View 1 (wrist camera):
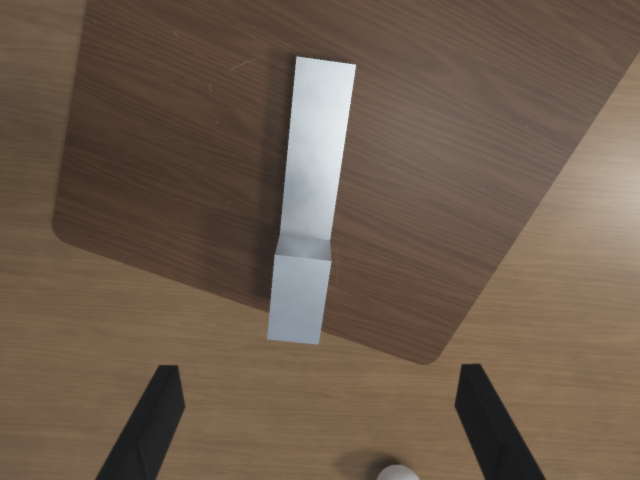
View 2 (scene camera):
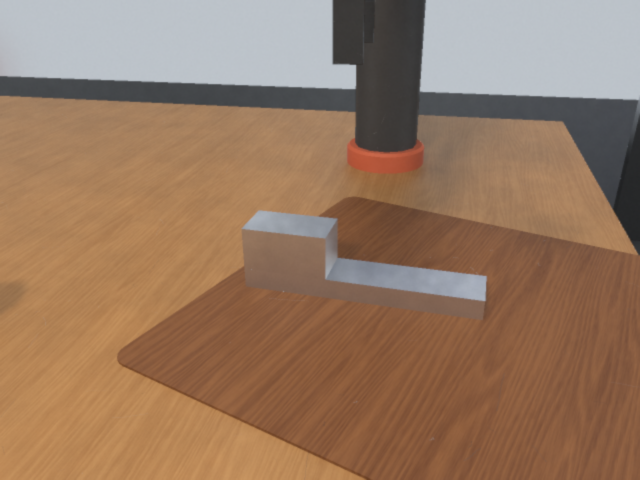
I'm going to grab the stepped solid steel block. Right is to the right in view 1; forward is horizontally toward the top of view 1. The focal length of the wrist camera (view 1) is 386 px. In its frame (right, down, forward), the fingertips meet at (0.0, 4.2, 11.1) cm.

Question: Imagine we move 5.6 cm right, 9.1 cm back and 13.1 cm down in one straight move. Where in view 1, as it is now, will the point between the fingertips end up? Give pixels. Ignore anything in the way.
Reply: (400, 349)

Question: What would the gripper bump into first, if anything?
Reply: Nothing

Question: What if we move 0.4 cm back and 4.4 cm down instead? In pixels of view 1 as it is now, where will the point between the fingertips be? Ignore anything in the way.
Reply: (319, 310)

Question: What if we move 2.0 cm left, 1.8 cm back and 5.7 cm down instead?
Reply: (274, 322)

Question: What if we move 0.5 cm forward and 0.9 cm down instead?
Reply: (319, 351)
